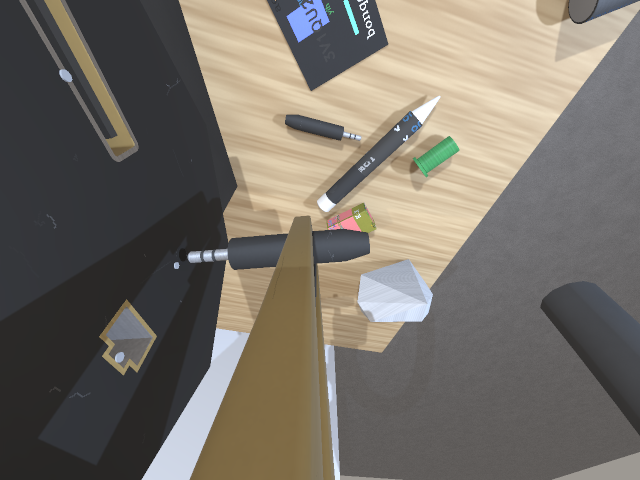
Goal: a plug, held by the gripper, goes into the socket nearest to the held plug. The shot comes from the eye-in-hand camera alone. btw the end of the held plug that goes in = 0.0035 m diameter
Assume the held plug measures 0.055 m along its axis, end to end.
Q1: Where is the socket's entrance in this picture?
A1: [182, 254]
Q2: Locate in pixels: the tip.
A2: [189, 257]
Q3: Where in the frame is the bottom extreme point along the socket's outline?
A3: [183, 261]
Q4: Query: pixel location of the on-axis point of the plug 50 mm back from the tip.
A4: [352, 244]
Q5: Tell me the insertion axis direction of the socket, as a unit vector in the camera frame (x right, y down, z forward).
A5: [-0.99, 0.08, 0.06]
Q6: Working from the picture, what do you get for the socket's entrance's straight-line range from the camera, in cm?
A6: 9.3 cm
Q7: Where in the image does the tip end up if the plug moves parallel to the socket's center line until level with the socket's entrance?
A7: [183, 257]
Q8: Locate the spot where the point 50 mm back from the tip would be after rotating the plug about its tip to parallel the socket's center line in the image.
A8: [352, 244]
